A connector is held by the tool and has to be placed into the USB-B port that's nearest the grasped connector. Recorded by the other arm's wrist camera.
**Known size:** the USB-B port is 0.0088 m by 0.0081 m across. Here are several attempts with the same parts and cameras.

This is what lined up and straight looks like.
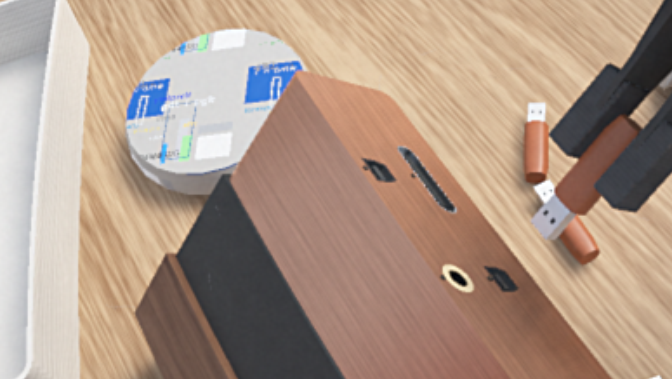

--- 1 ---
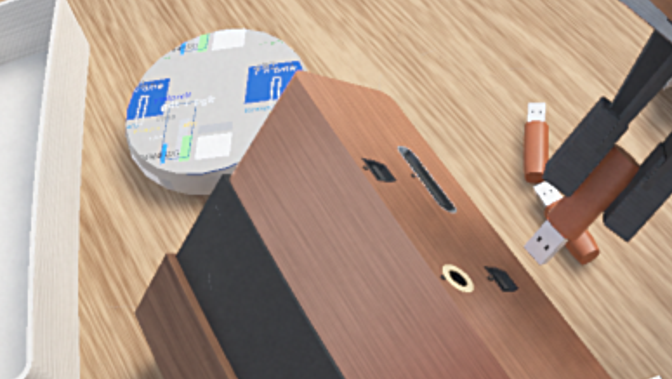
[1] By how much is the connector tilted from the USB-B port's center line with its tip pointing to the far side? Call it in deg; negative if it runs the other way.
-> -2

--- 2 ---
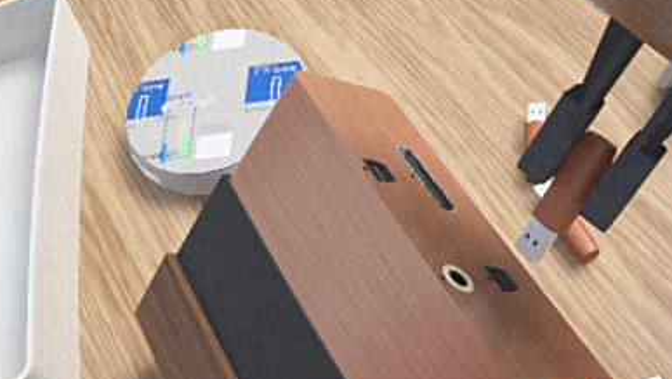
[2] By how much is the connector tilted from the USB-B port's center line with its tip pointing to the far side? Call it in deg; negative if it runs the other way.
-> -2
